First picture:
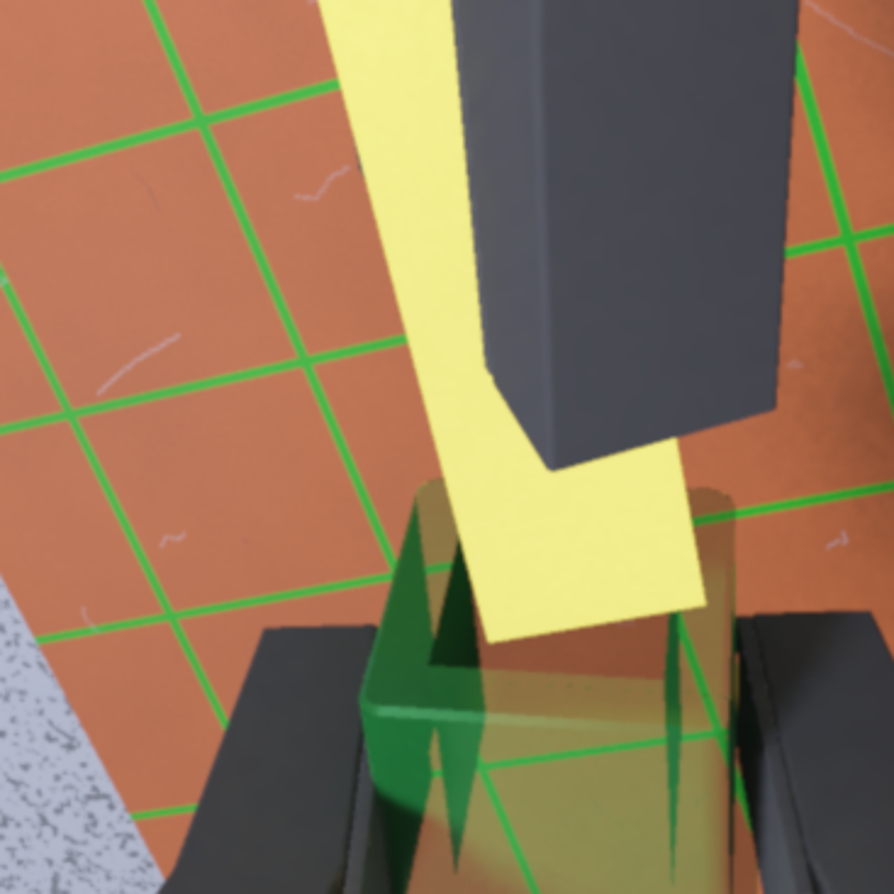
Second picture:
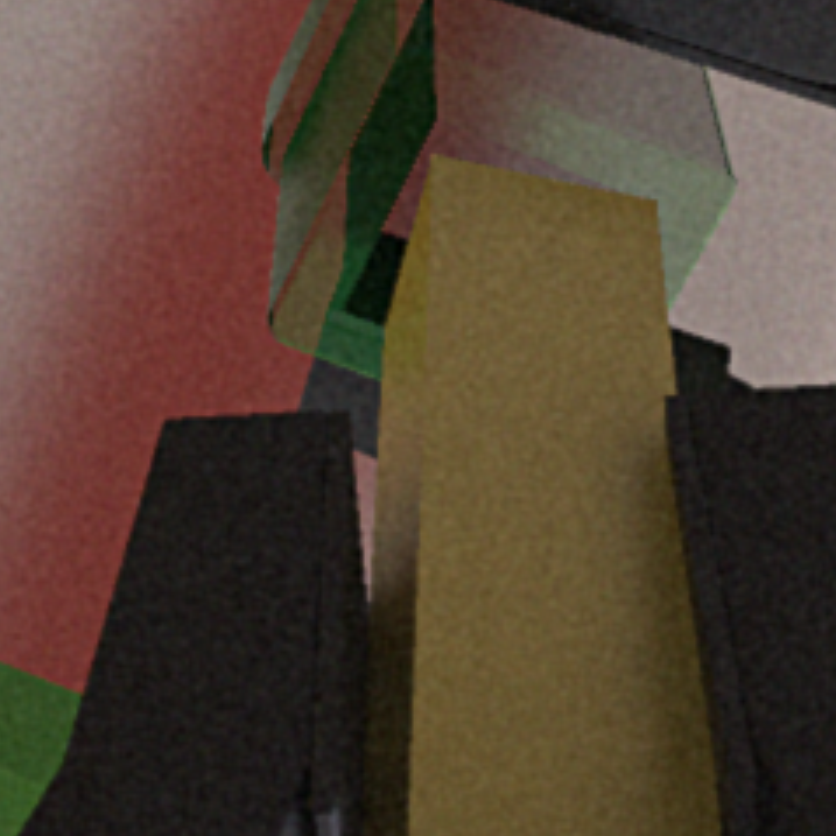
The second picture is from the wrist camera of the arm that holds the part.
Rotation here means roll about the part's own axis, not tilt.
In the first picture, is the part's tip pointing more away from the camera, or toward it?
Away
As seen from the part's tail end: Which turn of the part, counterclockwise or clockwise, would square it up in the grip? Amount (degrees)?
Counterclockwise, 16 deg
